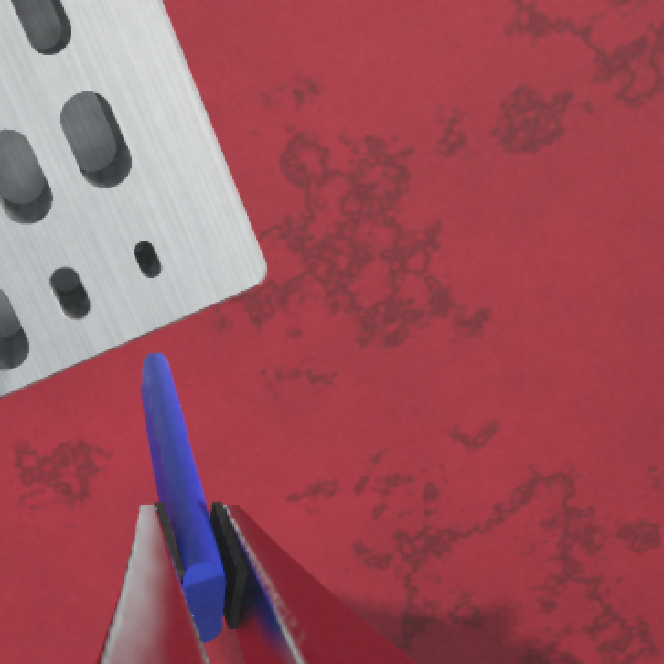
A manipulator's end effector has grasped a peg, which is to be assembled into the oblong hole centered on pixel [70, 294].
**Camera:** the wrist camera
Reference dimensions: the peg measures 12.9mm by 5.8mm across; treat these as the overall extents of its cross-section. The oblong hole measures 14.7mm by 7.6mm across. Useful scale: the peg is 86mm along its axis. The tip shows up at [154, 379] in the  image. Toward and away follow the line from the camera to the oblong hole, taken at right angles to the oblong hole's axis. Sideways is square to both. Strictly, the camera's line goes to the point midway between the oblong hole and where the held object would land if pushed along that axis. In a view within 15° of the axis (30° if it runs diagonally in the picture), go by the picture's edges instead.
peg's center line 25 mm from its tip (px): [164, 425]
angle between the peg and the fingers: 11 degrees
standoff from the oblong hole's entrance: 35.9 mm
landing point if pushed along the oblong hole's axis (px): [129, 328]
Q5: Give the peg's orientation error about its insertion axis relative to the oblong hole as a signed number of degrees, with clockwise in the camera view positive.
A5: 25°
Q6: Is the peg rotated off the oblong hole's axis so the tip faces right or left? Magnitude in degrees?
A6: right, 6 degrees
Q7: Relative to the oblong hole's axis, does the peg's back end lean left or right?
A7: left
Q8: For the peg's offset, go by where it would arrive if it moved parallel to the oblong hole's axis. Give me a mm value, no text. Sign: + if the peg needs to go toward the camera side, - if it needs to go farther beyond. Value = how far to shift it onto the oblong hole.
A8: 15.0
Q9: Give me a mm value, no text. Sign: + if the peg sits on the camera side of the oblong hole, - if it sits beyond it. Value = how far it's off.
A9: -15.0
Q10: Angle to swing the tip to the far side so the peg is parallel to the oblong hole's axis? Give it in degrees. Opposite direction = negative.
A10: -3
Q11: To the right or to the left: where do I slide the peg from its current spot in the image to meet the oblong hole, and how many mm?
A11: To the left, 10.3 mm
